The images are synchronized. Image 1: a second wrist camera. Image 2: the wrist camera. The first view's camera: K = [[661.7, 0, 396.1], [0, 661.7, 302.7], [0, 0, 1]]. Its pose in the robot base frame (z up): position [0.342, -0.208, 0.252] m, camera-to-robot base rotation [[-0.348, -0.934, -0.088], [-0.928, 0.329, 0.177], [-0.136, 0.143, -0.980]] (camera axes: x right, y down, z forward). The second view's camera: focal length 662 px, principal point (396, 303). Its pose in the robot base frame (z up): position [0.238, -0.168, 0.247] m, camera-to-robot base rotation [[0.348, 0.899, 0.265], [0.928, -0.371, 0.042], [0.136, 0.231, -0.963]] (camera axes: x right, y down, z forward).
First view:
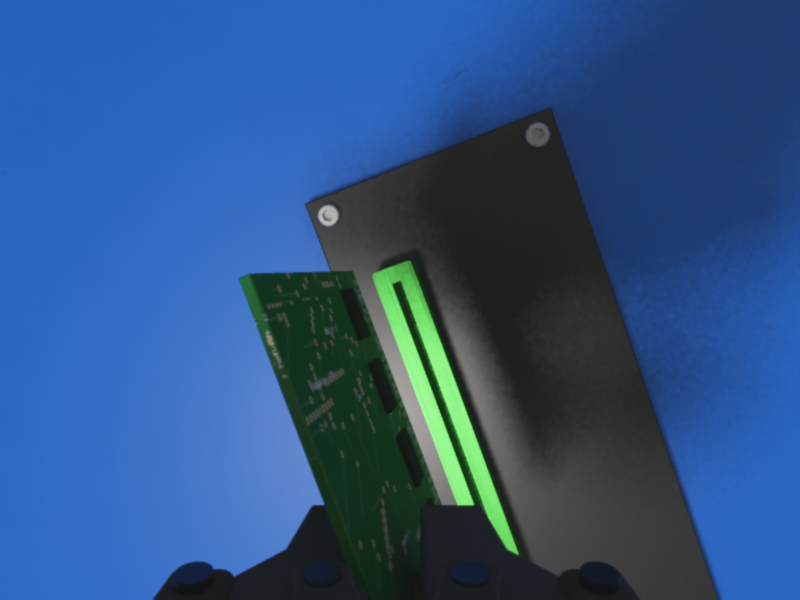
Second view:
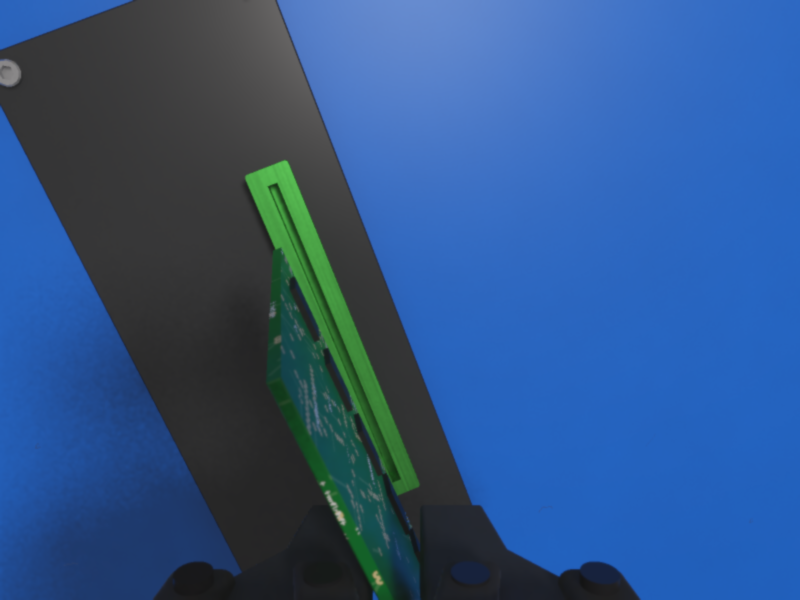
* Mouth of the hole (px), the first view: (452, 434)
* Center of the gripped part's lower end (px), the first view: (425, 471)
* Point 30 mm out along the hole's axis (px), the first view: (445, 479)
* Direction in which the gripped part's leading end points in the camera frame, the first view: [0.16, -0.05, 0.99]
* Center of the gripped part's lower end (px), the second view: (367, 441)
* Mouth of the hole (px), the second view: (338, 342)
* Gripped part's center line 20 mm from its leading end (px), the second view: (381, 500)
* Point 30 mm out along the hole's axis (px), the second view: (346, 382)
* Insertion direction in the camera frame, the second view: [-0.14, -0.23, 0.96]
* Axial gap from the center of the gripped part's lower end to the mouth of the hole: 4.40 cm
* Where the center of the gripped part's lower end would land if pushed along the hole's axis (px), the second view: (351, 369)
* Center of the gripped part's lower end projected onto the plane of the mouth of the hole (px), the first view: (440, 406)

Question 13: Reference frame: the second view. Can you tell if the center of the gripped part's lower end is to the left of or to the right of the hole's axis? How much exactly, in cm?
Right, 0.20 cm

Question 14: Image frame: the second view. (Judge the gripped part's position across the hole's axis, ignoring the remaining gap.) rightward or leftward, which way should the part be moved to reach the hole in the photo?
leftward

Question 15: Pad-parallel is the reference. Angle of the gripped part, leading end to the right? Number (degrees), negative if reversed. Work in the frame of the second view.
-9

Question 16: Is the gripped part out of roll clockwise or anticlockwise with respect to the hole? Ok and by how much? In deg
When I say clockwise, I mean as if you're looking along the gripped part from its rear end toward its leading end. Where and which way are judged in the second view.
Anticlockwise, 1°

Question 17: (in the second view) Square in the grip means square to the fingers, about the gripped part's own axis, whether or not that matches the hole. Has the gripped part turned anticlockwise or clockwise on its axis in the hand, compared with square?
Anticlockwise

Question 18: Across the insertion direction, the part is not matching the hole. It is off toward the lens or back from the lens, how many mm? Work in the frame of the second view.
Back from the lens, 8.0 mm.

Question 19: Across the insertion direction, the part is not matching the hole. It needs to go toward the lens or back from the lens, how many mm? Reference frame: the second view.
Toward the lens, 8.0 mm.

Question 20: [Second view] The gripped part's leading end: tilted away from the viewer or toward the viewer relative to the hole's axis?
Toward
